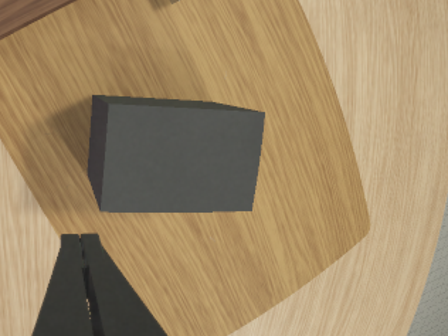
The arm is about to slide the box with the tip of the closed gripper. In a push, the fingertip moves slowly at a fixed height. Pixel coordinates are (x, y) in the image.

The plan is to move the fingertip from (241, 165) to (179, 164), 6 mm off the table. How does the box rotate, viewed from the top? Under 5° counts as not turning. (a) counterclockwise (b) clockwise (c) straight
b

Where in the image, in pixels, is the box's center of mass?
(166, 148)

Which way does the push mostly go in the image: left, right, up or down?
left
